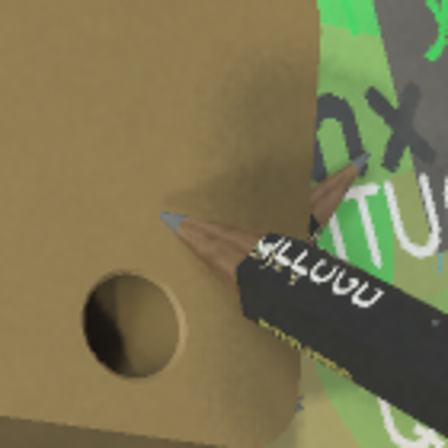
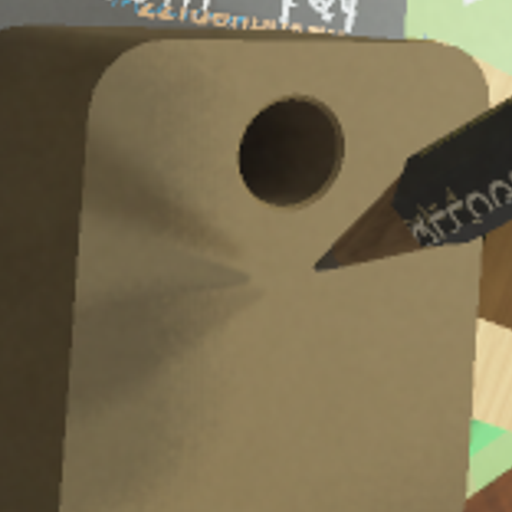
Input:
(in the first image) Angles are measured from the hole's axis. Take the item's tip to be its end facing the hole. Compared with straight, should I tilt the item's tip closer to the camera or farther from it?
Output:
Closer to the camera.
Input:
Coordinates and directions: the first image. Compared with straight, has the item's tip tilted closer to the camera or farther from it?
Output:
Farther from the camera.
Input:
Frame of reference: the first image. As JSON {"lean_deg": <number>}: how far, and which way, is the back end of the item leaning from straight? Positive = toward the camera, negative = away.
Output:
{"lean_deg": 8.2}
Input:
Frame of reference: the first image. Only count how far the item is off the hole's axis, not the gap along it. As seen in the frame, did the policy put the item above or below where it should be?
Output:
Above
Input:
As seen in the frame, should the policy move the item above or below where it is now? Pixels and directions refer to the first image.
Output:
Below
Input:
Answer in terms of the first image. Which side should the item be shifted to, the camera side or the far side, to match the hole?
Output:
The camera side, 4 mm.
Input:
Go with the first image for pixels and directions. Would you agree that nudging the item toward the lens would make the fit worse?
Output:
No
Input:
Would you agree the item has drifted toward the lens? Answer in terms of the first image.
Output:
No
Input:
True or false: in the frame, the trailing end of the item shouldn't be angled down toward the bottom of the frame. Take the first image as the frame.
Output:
True
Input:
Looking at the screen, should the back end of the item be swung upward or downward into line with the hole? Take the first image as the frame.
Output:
upward
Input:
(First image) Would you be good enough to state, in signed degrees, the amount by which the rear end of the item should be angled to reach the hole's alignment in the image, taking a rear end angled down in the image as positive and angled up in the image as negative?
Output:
-22.2°
